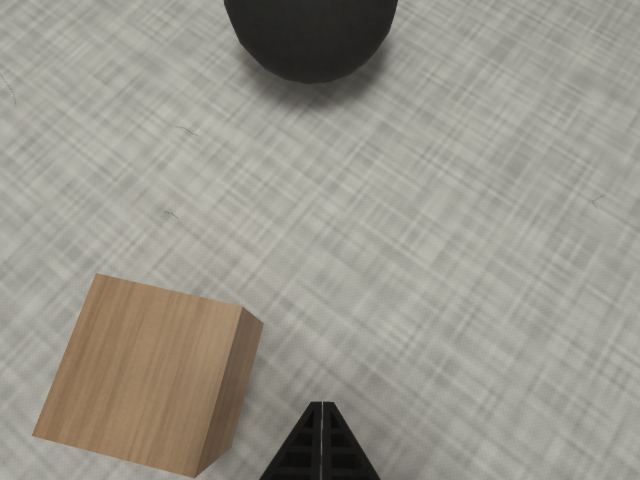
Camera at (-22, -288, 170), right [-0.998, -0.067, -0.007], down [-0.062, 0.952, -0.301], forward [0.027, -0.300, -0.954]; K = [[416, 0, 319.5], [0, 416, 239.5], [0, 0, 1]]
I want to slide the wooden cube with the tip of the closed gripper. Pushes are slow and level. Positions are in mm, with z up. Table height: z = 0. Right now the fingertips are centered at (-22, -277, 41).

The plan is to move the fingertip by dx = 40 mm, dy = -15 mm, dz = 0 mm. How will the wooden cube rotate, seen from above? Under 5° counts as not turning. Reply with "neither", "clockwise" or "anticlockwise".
anticlockwise

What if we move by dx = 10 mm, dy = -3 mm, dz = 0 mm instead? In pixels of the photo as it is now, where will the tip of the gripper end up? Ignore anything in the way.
(286, 397)

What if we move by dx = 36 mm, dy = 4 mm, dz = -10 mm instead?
(207, 411)
